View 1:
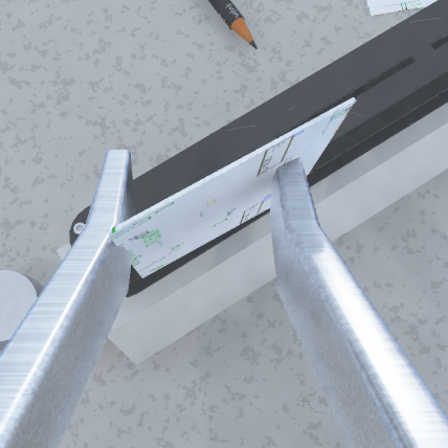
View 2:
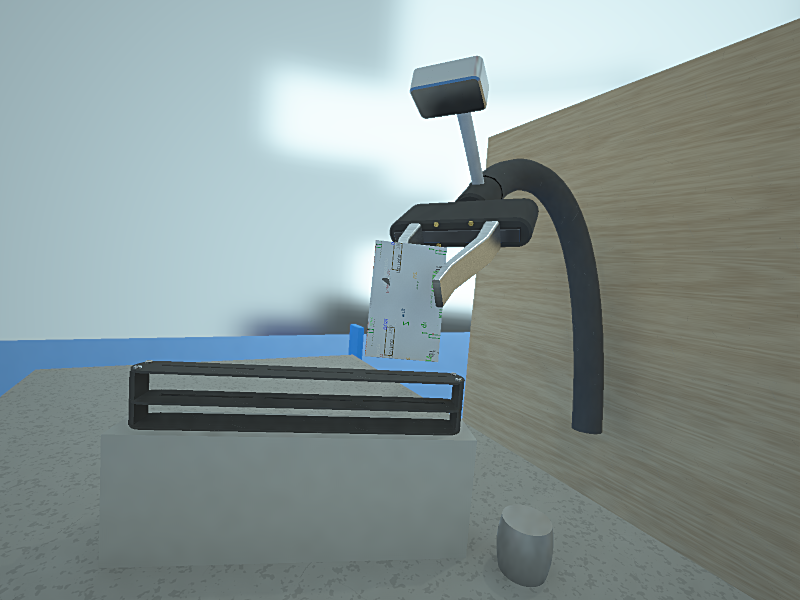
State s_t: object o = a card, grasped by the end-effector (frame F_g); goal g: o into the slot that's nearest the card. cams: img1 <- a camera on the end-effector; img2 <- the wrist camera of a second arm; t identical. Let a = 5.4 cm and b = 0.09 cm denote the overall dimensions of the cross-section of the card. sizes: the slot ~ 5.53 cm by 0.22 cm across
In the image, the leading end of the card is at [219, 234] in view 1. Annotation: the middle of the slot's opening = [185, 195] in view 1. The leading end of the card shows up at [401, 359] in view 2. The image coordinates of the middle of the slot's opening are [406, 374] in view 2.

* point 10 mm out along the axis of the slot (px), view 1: [182, 183]
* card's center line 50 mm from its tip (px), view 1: [225, 202]
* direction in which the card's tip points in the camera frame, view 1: [-0.01, 0.19, 0.98]
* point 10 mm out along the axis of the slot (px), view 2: [407, 360]
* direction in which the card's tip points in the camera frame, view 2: [-0.09, 0.99, -0.09]
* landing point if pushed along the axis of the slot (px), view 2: [401, 367]
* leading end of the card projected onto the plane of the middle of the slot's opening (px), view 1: [219, 240]
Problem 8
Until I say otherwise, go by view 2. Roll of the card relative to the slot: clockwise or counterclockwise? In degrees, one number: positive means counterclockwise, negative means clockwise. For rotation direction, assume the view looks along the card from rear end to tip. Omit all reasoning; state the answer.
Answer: -3.0
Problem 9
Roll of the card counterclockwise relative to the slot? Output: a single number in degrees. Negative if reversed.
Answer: -3.0
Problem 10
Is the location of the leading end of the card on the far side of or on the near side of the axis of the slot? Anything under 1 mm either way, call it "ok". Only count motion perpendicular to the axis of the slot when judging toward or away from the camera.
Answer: far side
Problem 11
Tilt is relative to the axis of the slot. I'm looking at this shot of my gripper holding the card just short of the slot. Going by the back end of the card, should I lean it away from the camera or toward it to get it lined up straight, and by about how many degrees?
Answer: Toward the camera, 9.4°
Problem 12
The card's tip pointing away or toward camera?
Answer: toward
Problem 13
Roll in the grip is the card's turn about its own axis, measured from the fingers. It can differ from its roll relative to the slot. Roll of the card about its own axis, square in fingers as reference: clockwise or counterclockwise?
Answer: counterclockwise
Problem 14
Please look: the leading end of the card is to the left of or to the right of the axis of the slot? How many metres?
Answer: left, 0.0042 m
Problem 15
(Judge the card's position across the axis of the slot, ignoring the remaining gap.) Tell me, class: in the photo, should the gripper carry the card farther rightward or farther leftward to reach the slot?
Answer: It should carry it farther rightward.
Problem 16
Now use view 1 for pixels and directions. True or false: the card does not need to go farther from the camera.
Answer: False
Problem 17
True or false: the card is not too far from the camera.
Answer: True
